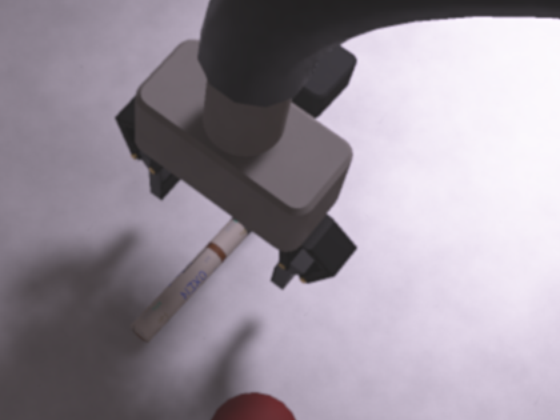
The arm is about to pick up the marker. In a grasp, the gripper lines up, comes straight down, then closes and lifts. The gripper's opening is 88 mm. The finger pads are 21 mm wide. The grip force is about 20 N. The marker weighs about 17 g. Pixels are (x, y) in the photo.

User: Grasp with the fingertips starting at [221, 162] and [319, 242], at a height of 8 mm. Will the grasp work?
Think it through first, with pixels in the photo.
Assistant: Way in: clear.
The fingers overlap it by 8 mm from their tips.
Width at the pads: 16 mm
Once gripped, the pads press on it about 5° from head-on.
Weight: about 17 g
Center of mass: [209, 258], 60 mm horizontally from the middle of where it's gripped
The pads can hold that.
Answer: Yes.
